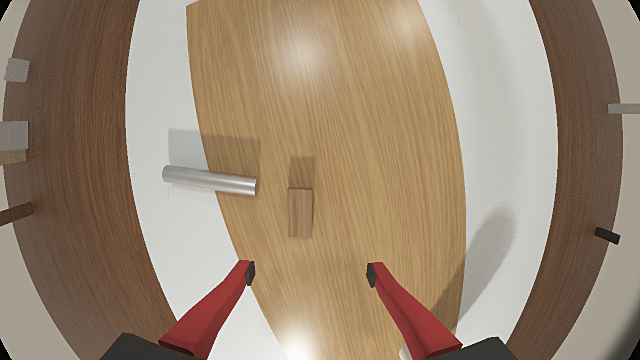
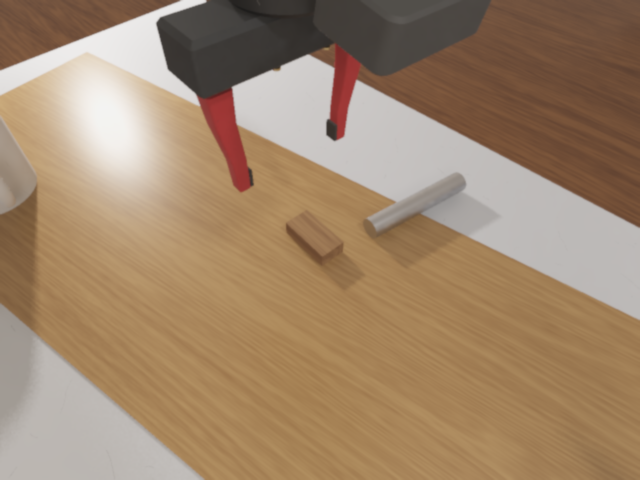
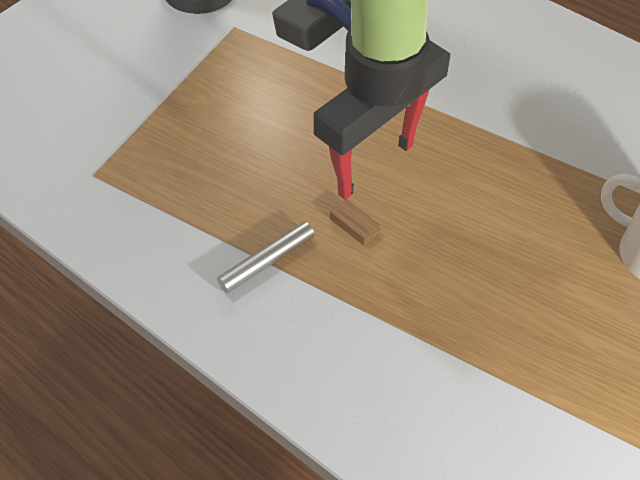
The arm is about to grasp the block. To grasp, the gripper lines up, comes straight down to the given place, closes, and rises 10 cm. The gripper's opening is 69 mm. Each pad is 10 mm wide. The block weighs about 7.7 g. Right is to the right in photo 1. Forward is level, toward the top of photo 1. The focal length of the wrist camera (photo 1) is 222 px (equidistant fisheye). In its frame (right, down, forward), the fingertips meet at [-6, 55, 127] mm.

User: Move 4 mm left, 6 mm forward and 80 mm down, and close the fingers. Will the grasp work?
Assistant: Yes.

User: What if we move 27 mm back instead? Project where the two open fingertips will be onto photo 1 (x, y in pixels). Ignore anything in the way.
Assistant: [260, 300] and [362, 301]

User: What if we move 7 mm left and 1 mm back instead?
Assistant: [245, 267] and [355, 270]
